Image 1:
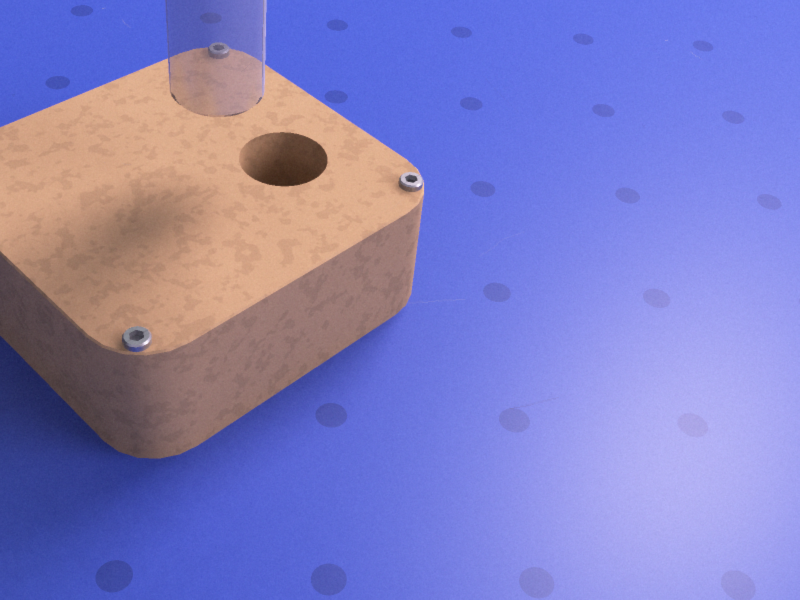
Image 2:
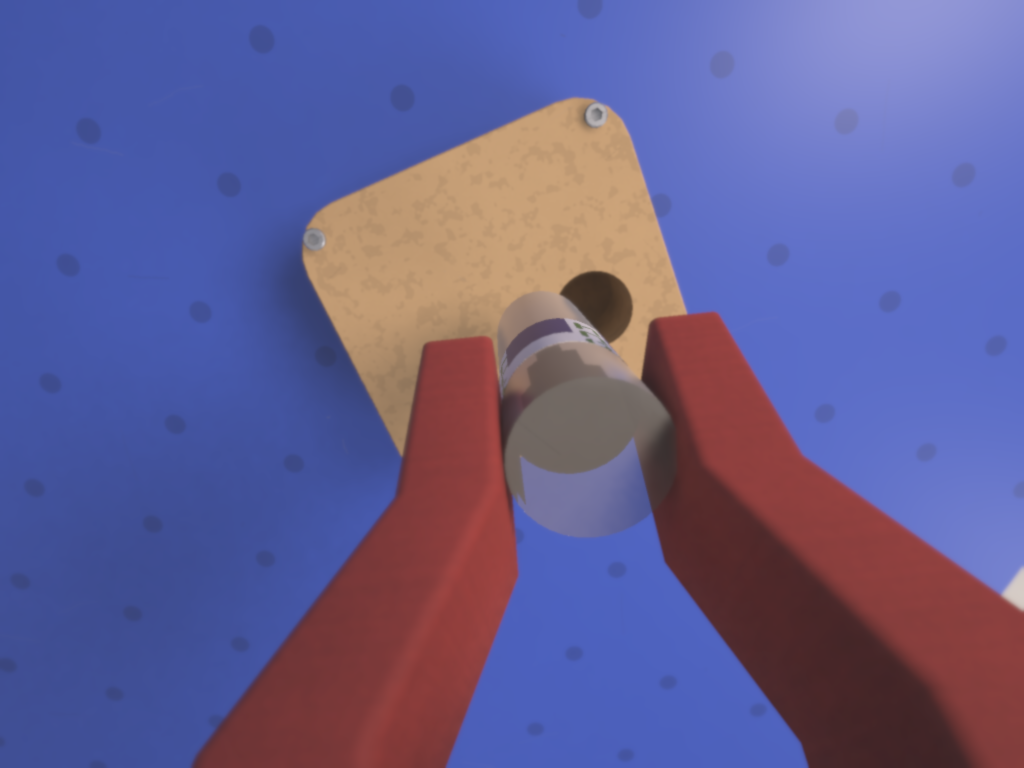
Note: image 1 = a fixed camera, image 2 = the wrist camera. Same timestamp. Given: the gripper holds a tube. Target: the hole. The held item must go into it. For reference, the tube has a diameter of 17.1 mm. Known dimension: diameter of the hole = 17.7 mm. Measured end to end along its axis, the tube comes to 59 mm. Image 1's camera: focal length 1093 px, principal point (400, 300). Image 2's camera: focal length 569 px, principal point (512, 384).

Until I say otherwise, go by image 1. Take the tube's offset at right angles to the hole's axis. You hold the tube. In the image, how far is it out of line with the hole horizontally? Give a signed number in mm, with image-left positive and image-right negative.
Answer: +12 mm
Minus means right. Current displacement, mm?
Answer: 12 mm
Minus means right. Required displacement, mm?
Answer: -12 mm
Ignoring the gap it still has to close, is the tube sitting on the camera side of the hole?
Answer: Yes
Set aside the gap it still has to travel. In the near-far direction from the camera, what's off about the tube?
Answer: It's too near the camera.
